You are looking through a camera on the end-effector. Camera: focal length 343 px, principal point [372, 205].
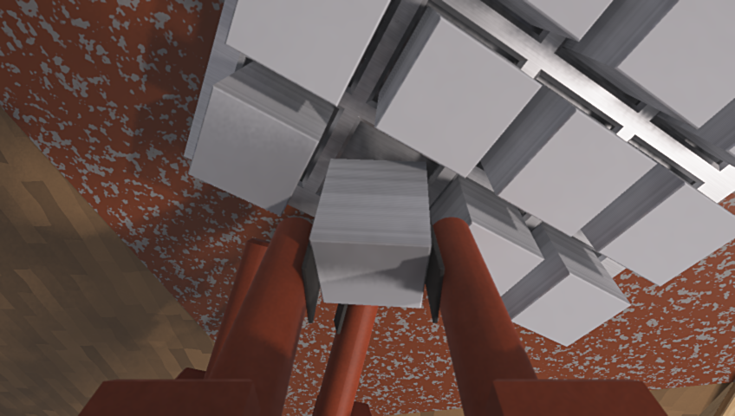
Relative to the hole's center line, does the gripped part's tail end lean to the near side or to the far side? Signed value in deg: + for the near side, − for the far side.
-10

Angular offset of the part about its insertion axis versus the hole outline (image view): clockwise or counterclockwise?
counterclockwise

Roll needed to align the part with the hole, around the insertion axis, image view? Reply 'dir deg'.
cw 29

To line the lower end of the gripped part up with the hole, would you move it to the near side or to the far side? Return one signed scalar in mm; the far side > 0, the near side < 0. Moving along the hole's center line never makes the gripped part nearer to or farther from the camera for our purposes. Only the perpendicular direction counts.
1.0

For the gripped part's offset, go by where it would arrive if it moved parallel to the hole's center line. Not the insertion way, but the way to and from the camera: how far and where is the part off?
1.0 mm too close to the camera

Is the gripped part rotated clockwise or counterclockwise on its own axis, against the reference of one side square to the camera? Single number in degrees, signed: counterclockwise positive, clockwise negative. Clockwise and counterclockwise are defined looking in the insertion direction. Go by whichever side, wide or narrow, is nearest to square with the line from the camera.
4
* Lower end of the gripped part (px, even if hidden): [378, 194]
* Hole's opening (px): [378, 180]
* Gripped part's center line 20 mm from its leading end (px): [374, 237]
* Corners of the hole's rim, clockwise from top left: [360, 121], [440, 166], [393, 228], [320, 192]
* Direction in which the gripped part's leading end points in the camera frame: [0.07, -0.70, 0.71]
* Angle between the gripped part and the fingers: 16°
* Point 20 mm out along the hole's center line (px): [375, 209]
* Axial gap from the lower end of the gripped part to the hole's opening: 12.0 mm
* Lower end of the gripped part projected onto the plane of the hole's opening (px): [379, 178]
